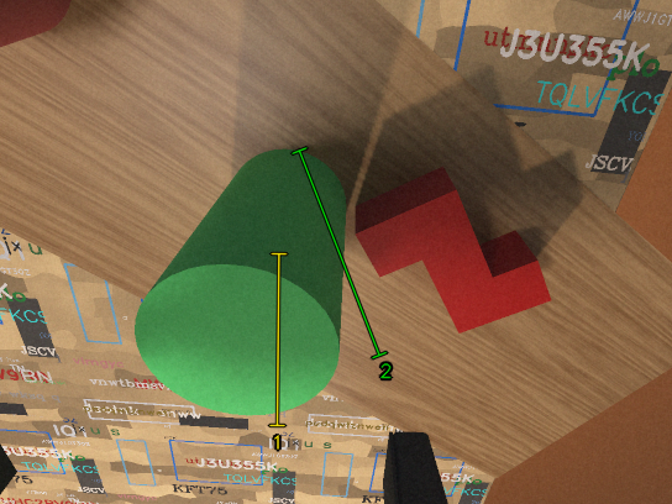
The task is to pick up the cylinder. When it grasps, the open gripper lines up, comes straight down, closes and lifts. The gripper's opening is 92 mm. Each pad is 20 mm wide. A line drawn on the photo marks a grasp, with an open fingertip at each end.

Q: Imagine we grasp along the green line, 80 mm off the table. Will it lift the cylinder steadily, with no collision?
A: No
